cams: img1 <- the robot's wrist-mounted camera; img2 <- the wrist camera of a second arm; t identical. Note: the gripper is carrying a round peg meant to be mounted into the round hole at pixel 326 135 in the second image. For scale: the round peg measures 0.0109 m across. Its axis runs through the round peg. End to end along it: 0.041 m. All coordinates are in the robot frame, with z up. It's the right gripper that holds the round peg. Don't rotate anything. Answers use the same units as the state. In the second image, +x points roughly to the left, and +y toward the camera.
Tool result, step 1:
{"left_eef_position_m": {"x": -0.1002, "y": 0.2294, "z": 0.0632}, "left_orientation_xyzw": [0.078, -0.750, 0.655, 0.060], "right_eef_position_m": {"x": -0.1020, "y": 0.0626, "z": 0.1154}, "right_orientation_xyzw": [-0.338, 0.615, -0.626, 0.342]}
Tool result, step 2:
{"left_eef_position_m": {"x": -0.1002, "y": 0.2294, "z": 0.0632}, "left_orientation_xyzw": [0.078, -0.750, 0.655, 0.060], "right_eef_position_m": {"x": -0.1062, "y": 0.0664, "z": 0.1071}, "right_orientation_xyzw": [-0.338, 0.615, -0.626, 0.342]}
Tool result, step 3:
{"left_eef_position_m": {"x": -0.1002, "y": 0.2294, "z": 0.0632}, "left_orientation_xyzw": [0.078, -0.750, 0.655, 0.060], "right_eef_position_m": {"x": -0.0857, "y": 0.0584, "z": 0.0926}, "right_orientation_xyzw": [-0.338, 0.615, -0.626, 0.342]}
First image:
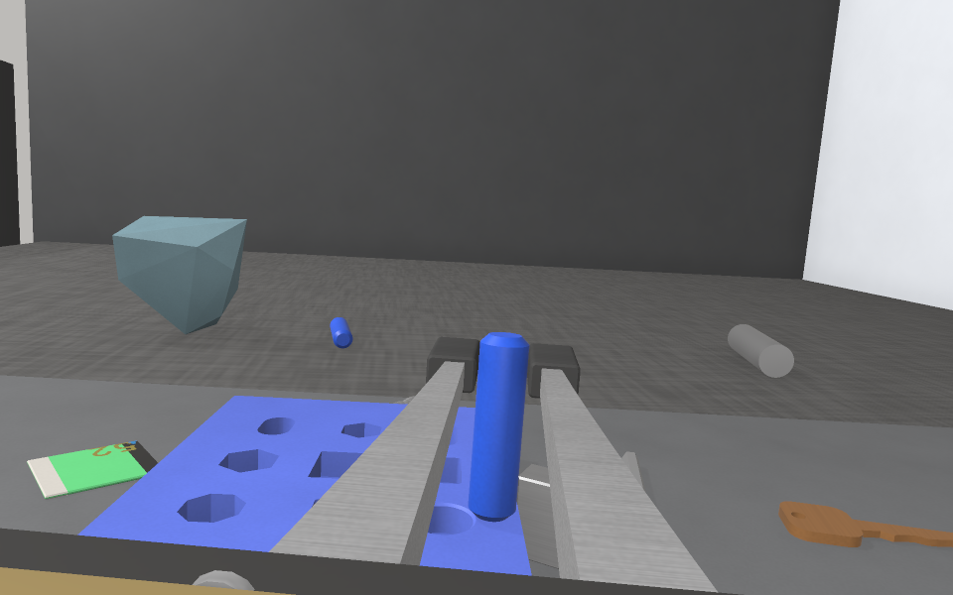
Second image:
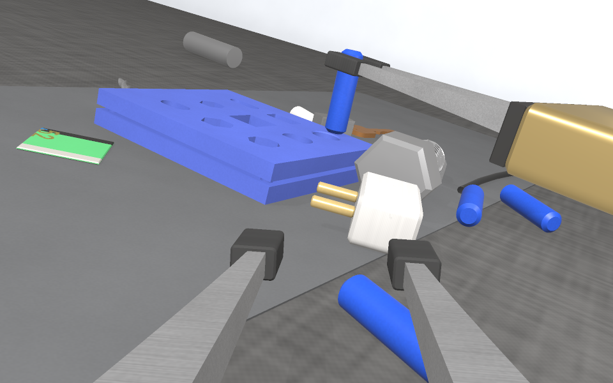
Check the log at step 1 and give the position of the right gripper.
{"x": -0.1020, "y": 0.0626, "z": 0.1154}
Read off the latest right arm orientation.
[-0.338, 0.615, -0.626, 0.342]
